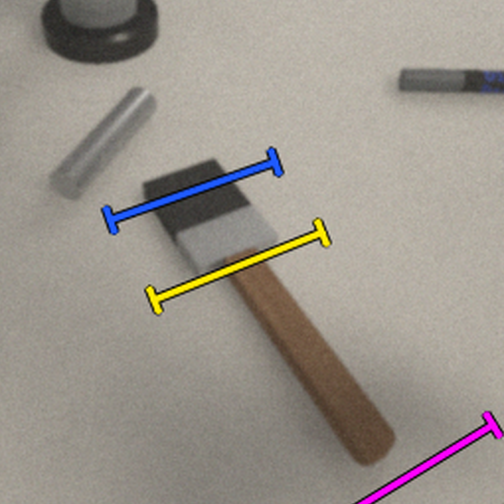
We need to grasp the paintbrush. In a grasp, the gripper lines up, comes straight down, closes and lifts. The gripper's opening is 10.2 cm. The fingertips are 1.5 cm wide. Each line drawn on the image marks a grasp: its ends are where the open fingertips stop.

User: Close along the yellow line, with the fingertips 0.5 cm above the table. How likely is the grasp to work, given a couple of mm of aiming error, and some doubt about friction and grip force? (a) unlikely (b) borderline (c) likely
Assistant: c
